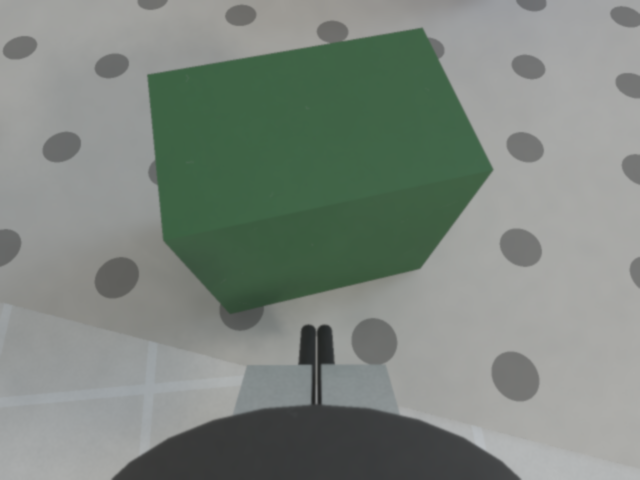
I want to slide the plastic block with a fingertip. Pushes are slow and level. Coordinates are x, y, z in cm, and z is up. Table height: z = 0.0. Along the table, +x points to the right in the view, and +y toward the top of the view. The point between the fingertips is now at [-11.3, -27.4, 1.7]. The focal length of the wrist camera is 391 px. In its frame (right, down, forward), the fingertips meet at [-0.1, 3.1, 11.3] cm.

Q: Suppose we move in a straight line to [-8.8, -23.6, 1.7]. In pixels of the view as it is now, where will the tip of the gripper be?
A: [391, 230]

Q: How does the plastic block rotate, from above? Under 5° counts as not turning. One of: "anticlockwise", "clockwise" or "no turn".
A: anticlockwise
